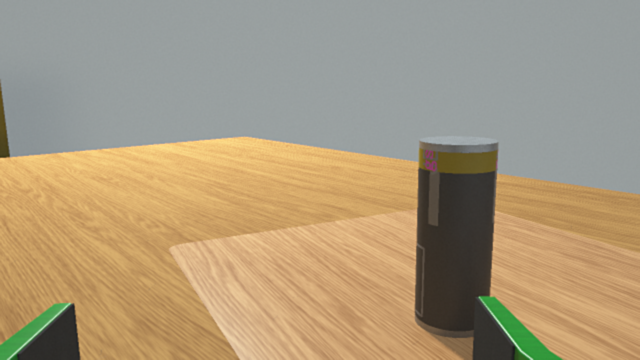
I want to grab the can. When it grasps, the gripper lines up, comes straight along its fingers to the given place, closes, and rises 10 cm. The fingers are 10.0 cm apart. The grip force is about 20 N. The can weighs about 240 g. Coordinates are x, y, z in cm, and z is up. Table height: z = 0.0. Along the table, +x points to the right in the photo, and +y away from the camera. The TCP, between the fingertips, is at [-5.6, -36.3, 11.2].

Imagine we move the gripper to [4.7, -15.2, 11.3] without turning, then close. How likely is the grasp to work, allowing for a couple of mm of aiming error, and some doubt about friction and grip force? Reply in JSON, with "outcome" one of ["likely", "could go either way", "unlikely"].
{"outcome": "unlikely"}

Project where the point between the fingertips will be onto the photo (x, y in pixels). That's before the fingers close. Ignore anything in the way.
[459, 176]

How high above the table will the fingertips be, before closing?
11.3 cm
